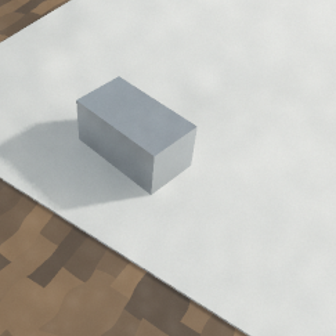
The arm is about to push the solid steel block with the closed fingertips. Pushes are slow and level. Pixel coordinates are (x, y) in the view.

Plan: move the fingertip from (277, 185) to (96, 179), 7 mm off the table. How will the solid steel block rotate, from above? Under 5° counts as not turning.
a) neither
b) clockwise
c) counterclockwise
b
